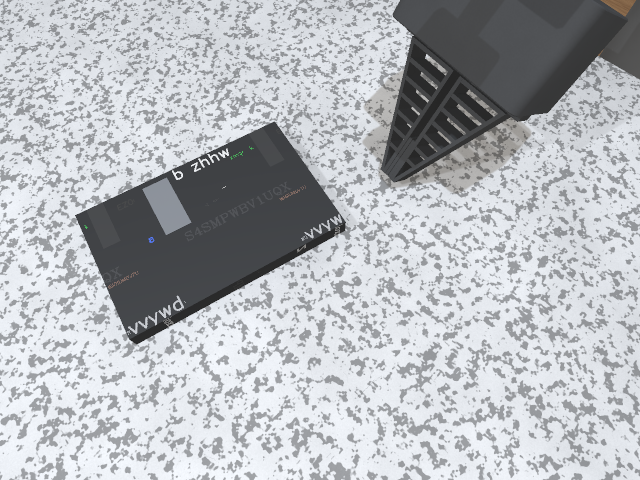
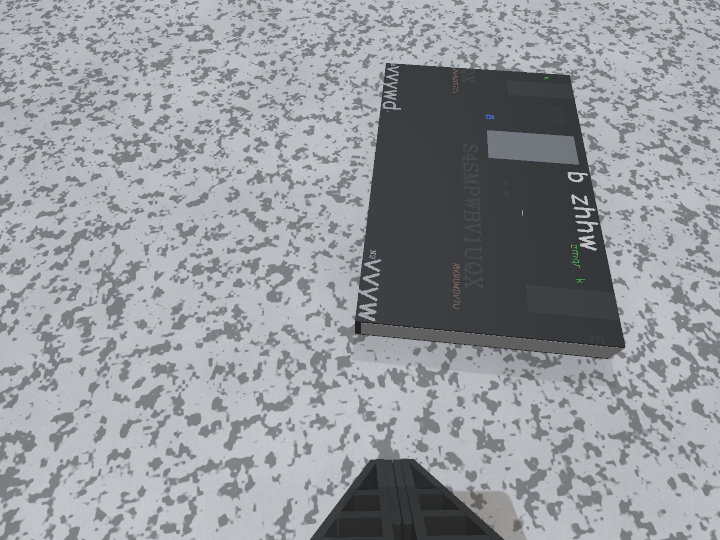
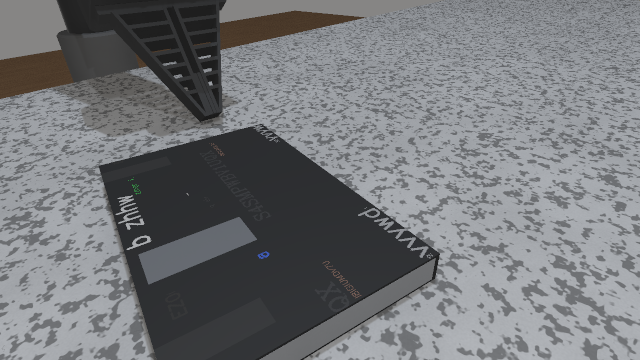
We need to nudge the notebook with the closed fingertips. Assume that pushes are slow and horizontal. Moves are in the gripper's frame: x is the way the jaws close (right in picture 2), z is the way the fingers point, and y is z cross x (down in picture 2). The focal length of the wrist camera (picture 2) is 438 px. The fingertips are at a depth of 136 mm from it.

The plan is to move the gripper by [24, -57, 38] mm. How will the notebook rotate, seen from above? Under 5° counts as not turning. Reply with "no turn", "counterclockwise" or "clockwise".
no turn
